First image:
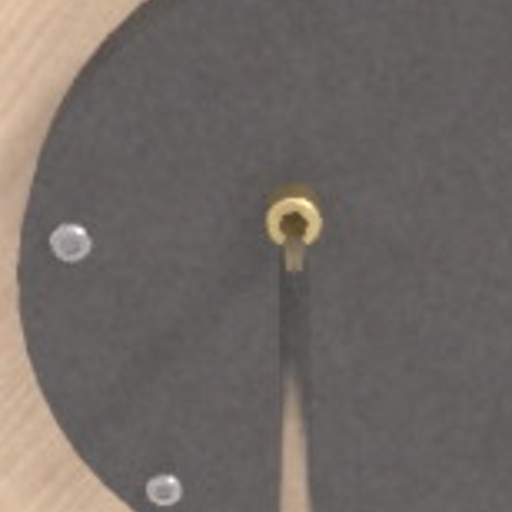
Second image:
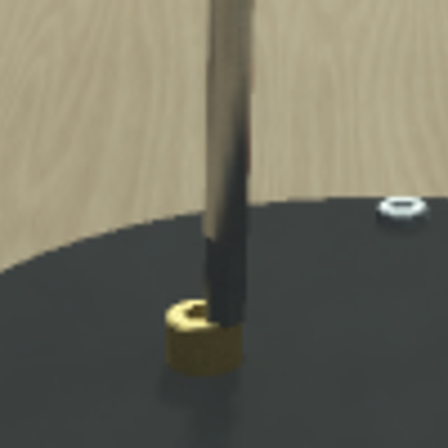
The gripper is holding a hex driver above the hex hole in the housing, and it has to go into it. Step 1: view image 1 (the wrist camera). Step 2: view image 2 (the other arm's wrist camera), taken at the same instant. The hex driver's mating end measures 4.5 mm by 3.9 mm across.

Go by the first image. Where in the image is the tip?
(294, 247)
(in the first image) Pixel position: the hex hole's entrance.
(293, 225)
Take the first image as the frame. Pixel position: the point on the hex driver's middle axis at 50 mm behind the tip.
(296, 453)
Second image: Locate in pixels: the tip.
(224, 320)
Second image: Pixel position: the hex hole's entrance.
(203, 313)
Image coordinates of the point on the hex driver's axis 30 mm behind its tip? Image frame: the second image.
(230, 46)
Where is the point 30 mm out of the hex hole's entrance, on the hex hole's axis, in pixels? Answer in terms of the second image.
(195, 36)
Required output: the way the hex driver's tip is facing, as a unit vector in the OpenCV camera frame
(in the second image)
[-0.03, 0.88, 0.47]
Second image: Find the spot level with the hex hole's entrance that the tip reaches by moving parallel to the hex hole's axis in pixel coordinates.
(224, 322)
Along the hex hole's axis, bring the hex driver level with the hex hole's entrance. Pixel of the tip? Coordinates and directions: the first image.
(294, 246)
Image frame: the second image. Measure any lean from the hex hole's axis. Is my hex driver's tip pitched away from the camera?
Yes.
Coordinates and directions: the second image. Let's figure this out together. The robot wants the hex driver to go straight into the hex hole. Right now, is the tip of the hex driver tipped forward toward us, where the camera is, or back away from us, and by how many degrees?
Back away from us, 3 degrees.
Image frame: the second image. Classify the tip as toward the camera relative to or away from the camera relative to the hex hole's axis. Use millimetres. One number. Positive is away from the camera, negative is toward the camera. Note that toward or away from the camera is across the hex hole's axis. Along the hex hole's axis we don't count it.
-2
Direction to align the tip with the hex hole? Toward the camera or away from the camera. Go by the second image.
Away
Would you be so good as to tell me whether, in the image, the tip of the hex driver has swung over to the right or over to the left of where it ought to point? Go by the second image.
It has swung 2° over to the left.
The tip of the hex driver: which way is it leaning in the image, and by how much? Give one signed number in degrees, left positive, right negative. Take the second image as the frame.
2°
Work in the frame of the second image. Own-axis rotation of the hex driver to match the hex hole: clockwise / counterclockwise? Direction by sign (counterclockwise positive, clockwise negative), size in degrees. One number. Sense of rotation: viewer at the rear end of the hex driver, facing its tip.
14
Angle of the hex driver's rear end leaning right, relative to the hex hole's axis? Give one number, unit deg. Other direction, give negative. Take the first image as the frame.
0
